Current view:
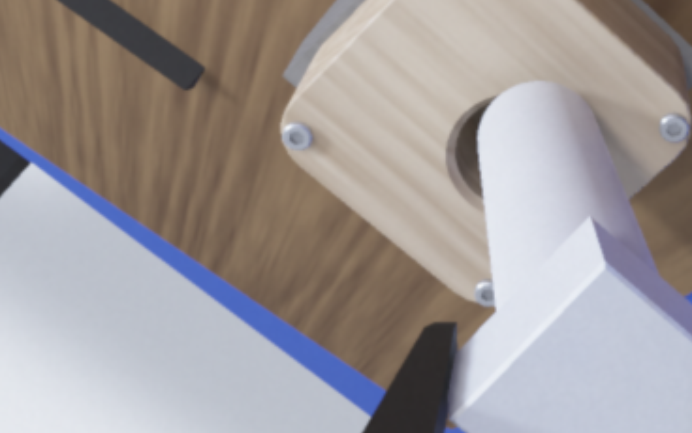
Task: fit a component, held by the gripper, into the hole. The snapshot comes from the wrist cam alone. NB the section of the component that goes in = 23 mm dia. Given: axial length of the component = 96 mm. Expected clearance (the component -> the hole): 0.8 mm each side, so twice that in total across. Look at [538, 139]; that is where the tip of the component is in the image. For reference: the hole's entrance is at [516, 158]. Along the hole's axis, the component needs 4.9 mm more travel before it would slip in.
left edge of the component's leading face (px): [478, 133]
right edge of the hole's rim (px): [579, 166]
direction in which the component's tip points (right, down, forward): [-0.11, -0.23, 0.97]
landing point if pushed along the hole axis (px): [539, 127]
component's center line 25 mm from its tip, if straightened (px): [531, 205]
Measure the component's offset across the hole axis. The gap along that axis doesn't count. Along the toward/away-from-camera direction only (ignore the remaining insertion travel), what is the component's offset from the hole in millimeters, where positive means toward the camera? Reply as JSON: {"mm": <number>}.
{"mm": 7.3}
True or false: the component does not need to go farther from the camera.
False
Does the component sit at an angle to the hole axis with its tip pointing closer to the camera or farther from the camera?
farther
